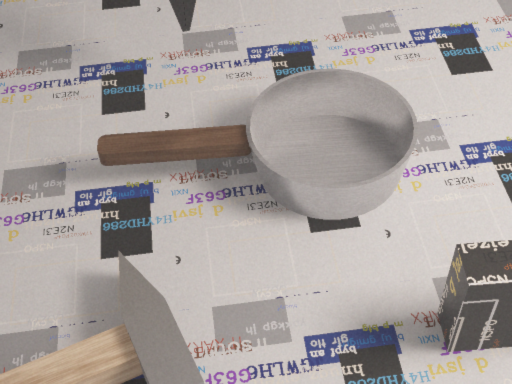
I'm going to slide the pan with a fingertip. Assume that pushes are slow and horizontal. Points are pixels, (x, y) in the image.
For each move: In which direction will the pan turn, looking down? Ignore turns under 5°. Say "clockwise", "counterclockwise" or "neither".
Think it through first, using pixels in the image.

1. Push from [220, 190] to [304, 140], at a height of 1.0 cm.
Center of mass: [319, 150]
Looking along the push, its line passes 2.3 cm left of the center of mass.
Pushing on the left turns it clockwise.
Answer: clockwise
